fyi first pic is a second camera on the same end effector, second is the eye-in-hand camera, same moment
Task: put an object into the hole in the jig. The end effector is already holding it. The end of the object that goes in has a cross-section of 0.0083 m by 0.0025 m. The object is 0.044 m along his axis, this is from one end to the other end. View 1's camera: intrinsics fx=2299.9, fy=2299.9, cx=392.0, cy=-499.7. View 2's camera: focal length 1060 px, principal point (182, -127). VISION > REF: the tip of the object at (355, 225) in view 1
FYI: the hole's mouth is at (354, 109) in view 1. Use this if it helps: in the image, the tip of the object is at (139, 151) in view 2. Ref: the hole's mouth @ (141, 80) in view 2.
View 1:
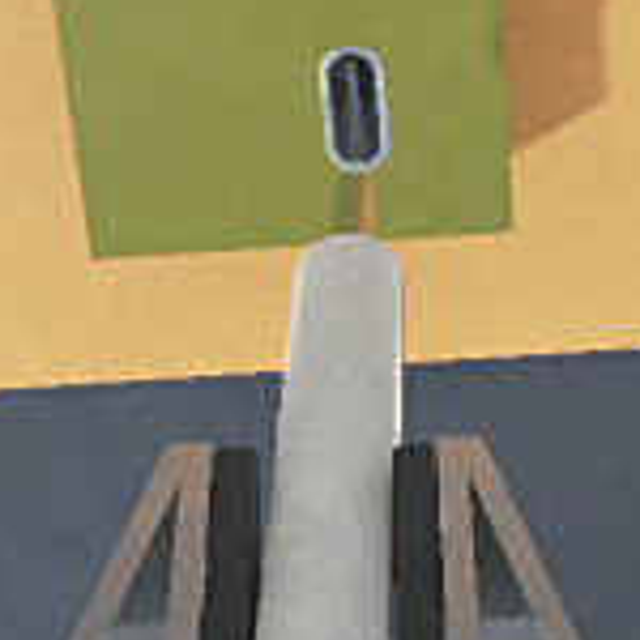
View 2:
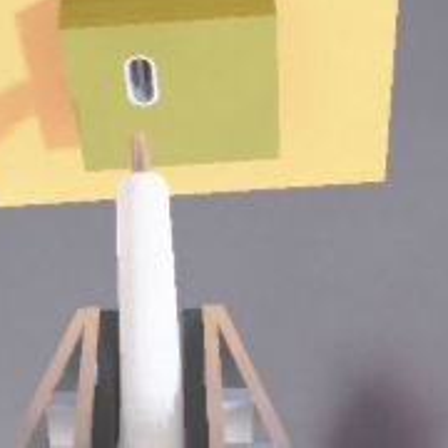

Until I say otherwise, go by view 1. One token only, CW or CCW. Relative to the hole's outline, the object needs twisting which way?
CCW
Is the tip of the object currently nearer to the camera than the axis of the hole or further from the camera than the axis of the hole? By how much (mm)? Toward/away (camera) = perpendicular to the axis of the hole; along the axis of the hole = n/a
0.1 mm nearer
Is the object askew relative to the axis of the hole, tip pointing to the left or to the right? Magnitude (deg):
2° right
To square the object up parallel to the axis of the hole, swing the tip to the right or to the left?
Left
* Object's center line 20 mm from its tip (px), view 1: (337, 464)
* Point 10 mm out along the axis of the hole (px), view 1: (353, 205)
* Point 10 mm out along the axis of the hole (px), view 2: (141, 137)
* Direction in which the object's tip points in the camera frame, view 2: [-0.07, -0.60, 0.80]
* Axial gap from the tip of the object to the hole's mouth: 12.1 mm
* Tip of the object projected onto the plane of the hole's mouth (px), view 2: (140, 81)
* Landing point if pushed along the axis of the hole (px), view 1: (356, 107)
